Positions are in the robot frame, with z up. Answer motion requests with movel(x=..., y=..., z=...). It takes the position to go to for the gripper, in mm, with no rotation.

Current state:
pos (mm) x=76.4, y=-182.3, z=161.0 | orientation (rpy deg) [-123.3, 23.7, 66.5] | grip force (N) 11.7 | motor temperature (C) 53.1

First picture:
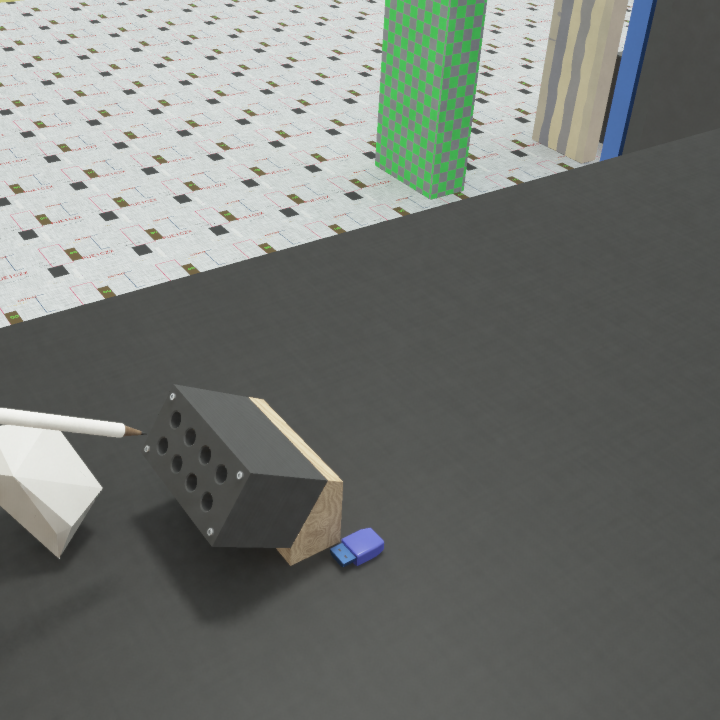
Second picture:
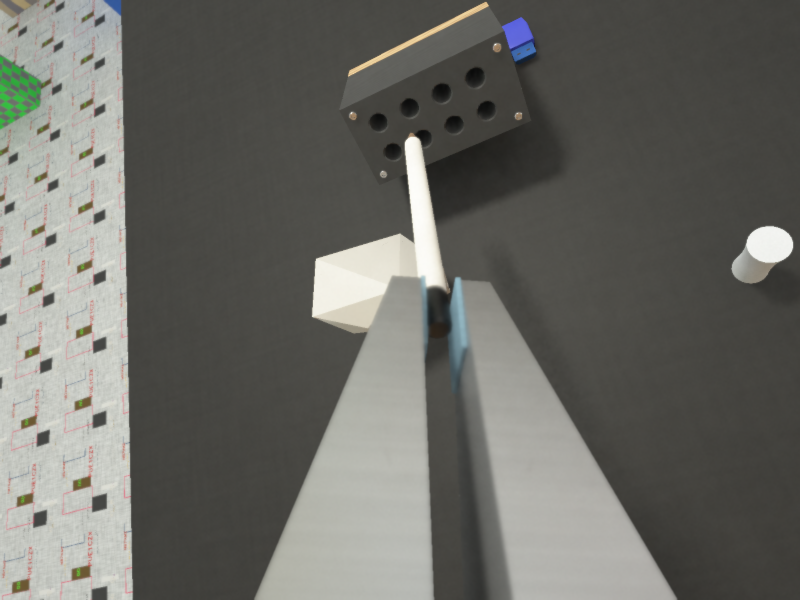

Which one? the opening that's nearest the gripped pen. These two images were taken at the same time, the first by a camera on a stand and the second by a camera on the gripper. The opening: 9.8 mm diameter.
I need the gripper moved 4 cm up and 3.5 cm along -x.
movel(x=41.4, y=-182.3, z=201.0)
